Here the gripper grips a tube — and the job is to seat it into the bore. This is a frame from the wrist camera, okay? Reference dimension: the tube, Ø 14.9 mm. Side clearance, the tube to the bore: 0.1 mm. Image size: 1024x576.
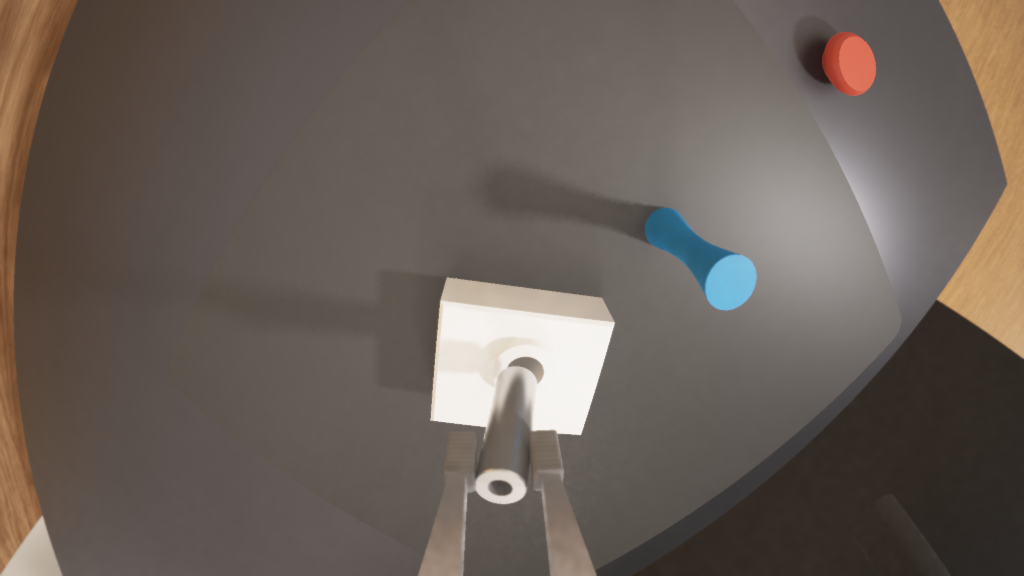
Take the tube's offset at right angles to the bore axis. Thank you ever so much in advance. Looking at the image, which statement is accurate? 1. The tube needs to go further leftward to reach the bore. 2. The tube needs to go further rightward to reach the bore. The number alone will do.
2

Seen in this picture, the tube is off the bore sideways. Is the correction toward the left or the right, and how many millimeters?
Toward the right, 3 mm

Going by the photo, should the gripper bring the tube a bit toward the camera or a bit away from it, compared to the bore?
A bit away from the camera, 2 mm.

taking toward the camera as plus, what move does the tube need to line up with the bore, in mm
-2 mm

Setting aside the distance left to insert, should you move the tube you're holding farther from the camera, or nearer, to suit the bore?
Farther

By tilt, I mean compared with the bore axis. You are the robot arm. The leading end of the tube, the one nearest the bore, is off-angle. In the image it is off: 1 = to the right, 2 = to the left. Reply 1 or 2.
1

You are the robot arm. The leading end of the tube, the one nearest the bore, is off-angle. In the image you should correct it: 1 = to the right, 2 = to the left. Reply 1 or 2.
2

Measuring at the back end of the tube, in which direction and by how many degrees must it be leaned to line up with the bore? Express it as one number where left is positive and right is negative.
-7°
